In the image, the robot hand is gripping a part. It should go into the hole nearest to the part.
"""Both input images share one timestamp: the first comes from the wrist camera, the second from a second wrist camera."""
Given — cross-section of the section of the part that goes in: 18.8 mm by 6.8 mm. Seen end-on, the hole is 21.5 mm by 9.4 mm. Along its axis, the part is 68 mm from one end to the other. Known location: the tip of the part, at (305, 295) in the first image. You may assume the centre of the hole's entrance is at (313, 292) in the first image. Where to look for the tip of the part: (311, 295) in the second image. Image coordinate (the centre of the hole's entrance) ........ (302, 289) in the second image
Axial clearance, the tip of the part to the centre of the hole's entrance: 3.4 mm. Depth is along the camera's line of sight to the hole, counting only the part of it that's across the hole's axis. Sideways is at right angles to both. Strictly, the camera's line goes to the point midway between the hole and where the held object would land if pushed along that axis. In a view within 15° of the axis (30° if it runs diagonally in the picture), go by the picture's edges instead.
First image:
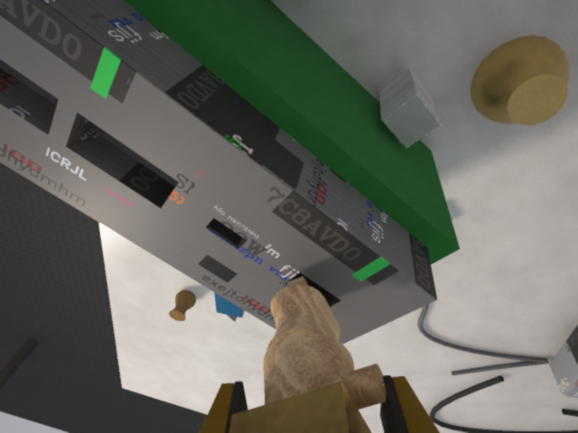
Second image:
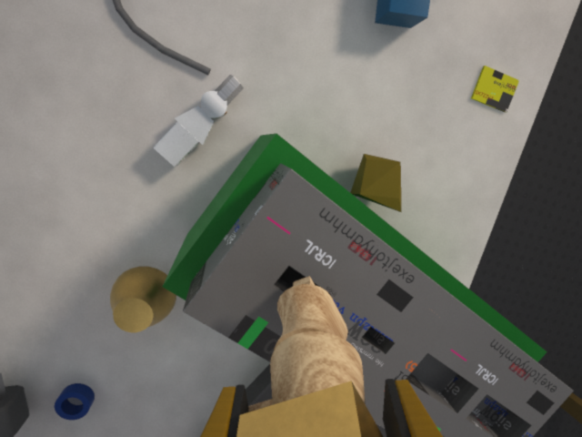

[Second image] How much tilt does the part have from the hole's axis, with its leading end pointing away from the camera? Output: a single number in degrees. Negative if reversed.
-8
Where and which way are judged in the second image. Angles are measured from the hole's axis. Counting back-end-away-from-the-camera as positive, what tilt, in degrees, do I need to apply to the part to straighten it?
-8 degrees
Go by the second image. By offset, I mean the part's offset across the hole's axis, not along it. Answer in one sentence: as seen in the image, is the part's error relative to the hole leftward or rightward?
Its error is rightward.
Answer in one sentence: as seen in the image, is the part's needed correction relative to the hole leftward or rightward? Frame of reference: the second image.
Its needed correction is leftward.
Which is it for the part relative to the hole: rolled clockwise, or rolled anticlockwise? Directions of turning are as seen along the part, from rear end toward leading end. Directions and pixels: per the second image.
Clockwise
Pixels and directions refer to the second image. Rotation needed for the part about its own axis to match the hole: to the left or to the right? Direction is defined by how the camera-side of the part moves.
Left
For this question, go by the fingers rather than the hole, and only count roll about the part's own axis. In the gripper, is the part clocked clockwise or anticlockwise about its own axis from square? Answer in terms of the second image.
Anticlockwise
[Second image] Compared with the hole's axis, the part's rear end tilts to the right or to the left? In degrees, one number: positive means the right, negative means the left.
-14
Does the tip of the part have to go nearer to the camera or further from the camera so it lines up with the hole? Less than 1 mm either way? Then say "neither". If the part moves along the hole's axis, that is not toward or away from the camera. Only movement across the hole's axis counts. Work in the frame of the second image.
Nearer
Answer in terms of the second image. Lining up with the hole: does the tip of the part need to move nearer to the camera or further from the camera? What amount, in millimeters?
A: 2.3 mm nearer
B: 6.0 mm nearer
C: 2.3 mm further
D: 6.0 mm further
A
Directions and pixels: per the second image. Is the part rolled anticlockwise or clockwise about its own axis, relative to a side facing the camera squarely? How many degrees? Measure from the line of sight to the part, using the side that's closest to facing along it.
Anticlockwise, 21 degrees
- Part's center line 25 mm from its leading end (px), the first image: (307, 344)
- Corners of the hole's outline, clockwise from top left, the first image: (285, 283), (300, 273), (340, 300), (325, 309)
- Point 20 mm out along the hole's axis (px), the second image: (314, 314)
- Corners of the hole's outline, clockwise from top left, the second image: (289, 266), (330, 294), (315, 312), (274, 284)
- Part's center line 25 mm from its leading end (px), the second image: (314, 344)
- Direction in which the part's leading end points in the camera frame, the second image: [0.01, -0.44, 0.90]
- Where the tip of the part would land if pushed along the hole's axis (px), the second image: (309, 292)
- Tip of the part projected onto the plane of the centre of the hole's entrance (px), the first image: (306, 289)
